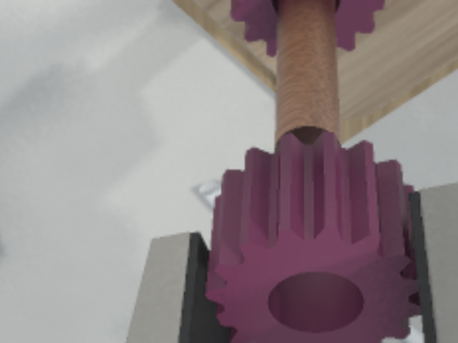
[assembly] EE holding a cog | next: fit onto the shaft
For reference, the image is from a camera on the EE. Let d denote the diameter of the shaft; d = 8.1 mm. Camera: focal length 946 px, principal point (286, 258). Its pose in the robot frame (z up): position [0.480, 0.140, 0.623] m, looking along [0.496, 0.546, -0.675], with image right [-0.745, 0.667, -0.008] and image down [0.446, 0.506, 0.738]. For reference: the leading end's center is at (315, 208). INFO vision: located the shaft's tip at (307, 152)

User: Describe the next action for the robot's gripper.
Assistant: Shift the cog 1 mm to the left. Then slide it straight on.

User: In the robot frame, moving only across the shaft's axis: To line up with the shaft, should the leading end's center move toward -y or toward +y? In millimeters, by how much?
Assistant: -y, 1 mm

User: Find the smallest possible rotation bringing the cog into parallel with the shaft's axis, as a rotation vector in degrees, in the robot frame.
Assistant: [0, 0, 0]

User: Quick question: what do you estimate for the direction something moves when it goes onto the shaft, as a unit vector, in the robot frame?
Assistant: [0.00, 0.00, -1.00]

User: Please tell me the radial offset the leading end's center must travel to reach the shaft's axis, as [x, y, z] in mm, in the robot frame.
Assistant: [0.5, -0.5, 0.0]
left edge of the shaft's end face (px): (274, 152)
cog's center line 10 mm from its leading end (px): (315, 274)
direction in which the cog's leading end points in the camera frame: [0.01, -0.74, 0.67]
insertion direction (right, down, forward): [0.01, -0.74, 0.67]
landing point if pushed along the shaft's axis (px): (313, 152)
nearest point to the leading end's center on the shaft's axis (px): (308, 208)
